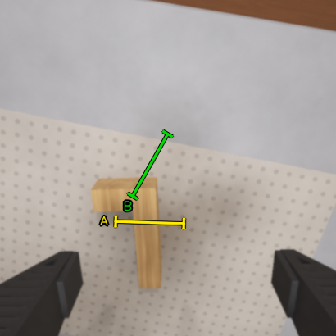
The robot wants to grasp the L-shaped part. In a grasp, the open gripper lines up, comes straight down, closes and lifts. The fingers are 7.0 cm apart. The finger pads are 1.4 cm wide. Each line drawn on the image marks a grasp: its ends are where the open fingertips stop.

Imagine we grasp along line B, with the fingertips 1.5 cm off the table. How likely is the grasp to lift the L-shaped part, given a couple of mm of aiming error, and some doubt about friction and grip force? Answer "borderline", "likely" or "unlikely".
unlikely
